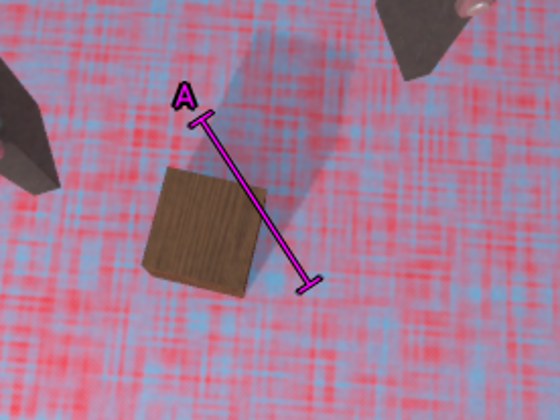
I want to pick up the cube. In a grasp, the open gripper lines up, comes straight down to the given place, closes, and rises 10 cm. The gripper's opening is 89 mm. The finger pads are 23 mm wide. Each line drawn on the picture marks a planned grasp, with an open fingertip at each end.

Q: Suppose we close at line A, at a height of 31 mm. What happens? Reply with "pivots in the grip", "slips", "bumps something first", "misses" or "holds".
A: slips
